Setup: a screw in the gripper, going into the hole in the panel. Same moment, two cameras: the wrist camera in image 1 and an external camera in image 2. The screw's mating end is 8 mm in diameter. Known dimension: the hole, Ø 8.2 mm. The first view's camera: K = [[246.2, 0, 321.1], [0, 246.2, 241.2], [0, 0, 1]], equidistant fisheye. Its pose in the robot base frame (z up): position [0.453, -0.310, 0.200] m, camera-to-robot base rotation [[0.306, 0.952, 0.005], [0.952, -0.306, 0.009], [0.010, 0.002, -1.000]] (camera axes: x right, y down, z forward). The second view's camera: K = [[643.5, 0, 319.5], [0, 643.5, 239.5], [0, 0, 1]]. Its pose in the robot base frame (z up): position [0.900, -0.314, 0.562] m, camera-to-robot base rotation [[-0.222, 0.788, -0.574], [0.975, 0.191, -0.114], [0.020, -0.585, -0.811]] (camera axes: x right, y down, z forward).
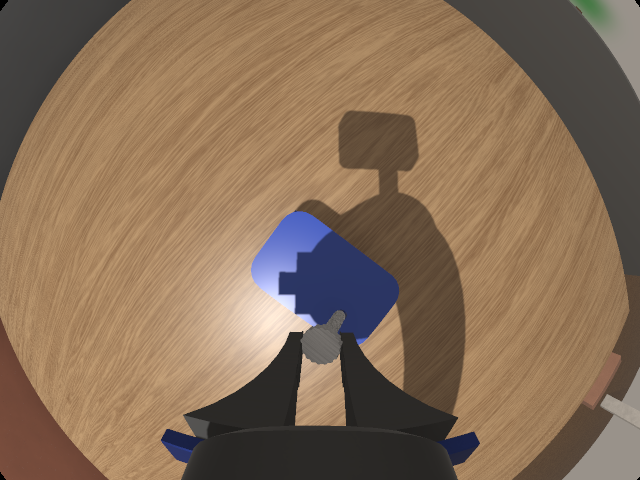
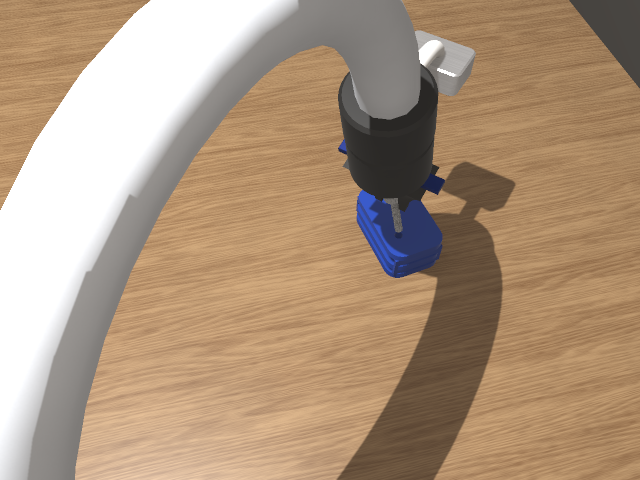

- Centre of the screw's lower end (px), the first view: (339,315)
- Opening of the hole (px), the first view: (340,315)
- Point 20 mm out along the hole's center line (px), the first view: (343,325)
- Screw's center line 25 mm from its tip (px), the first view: (331,328)
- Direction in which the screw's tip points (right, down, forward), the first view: [0.25, 0.00, 0.97]
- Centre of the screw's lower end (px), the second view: (398,229)
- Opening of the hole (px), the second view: (398,235)
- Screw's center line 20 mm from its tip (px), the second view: (396,215)
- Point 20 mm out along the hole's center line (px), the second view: (401,223)
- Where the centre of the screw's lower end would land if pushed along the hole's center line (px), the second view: (398,233)
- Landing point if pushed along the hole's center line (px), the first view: (338,313)
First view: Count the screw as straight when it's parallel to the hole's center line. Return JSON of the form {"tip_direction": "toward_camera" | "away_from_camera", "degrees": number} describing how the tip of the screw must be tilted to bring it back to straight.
{"tip_direction": "toward_camera", "degrees": 4.2}
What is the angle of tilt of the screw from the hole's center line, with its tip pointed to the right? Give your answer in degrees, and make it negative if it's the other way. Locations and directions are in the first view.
14.2
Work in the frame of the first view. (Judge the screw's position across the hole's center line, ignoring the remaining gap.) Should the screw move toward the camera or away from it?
away
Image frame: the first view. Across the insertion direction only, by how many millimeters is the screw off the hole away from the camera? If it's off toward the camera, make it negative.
-2.1 mm
